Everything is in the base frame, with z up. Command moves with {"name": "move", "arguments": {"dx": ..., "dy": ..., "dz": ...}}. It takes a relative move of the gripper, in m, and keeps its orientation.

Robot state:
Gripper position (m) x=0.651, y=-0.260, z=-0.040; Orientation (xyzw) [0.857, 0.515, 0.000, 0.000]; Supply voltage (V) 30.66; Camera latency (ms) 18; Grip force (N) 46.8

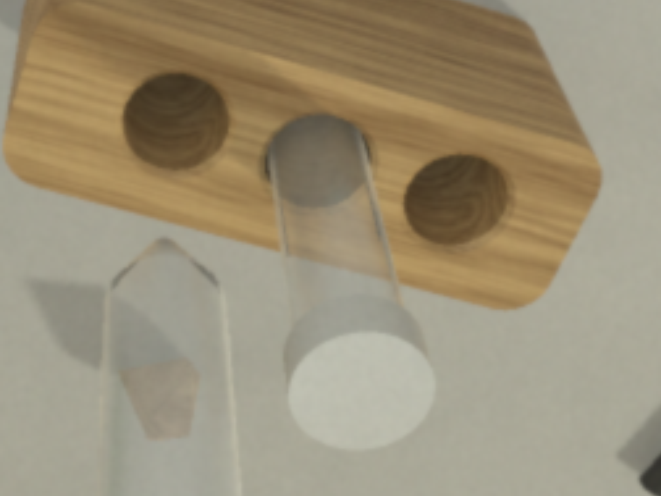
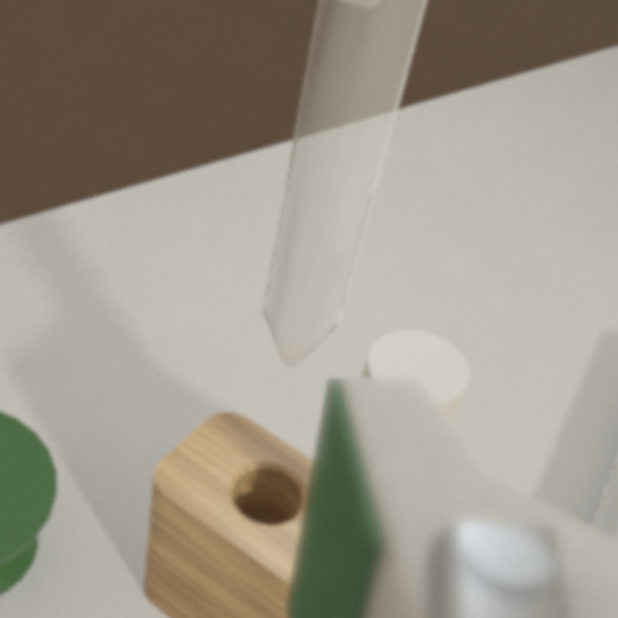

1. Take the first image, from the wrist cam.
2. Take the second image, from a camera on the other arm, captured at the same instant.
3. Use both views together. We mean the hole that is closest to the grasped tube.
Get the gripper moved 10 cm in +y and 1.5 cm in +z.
{"name": "move", "arguments": {"dx": 0.000, "dy": 0.100, "dz": 0.015}}
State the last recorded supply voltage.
30.66 V
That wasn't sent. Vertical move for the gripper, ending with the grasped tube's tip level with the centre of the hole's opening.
{"name": "move", "arguments": {"dx": 0.000, "dy": 0.000, "dz": -0.038}}
